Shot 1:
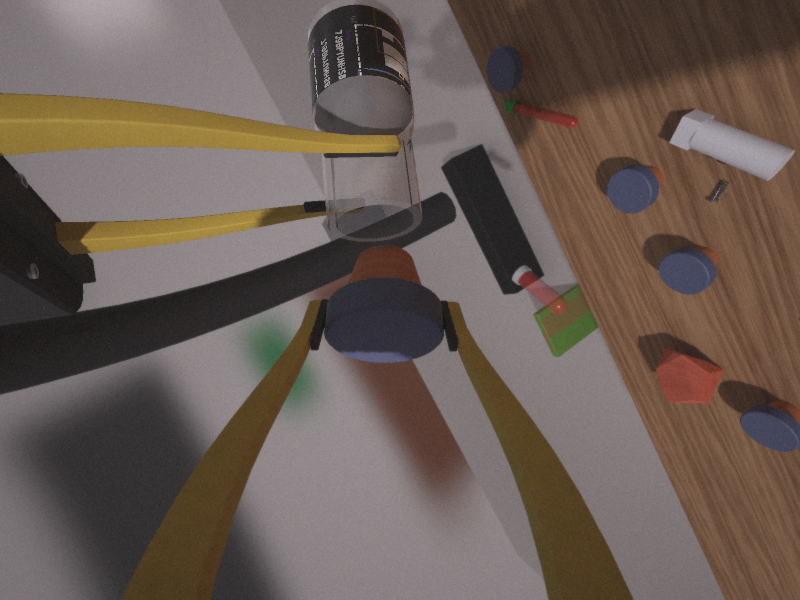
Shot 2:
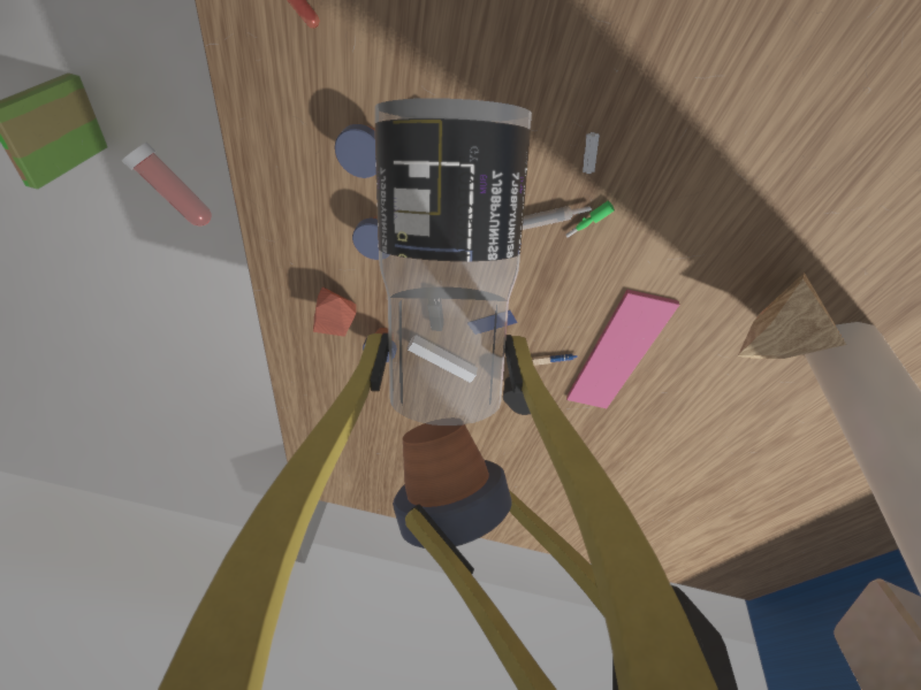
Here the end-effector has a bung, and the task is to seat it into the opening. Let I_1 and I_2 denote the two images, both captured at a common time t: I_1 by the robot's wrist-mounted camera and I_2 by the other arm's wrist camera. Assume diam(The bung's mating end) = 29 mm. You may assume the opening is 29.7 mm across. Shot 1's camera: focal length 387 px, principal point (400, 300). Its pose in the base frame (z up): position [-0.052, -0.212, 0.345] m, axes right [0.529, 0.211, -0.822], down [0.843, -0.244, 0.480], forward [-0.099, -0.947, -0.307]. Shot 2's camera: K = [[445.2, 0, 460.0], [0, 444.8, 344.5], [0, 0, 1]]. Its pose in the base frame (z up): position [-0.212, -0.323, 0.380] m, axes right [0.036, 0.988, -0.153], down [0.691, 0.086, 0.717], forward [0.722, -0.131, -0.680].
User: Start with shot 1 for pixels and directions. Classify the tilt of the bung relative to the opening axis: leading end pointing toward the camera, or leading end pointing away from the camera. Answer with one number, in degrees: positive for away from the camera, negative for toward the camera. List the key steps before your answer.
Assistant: If it were straight, the bung would be seen about 72° from end-on
It's seen about 52° from end-on
Its back end leans 72 - 52 = 20° toward the camera, so its leading end points away from the camera
=> +20
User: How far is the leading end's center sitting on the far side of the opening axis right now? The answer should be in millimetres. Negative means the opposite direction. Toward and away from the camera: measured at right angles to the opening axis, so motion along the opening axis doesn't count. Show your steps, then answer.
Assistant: Shot 1: leading end at (385, 263), opening at (375, 223)
Shot 2: leading end at (432, 429), opening at (445, 397)
Let g be the gap along the axis, d the offset away from shot 1's camera, and s the offset to the right in shot 1
s ≈ 2.1 mm
In shot 1 it looks 15.6 mm out along the axis: 0.91 g + 0.41 d = 15.6
In shot 2 it looks -4.2 mm across the axis (right is positive): -0.93 d + 0.37 s = -4.2
Solving: g = 14.7 mm, d = 5.4 mm
=> +5.4
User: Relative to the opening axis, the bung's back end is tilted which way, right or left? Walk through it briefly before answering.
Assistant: Leading end at (385, 263)
30 mm back along its center line: (384, 333)
If it were straight, that would be at (393, 341)
The difference has a component of 8.2 px left
At about 2.83 px/mm, that's 8.2 / 2.83 = 2.9 mm
Its back end leans asin(2.9 / 30) = 6° that way, so its leading end points right
=> left
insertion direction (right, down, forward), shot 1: [-0.11, -0.97, 0.22]
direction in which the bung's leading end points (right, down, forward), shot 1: [-0.01, -0.84, 0.54]
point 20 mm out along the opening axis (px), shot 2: (444, 449)
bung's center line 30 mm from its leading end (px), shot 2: (454, 508)
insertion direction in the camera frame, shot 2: [0.04, -0.94, -0.35]
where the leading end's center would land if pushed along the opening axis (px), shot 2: (433, 391)
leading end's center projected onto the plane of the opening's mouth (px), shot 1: (381, 228)
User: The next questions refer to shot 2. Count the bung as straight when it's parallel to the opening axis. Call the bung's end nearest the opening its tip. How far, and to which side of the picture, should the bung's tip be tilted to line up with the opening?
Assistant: 16° to the right
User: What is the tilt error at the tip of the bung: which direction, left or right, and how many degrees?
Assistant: Left, 16°
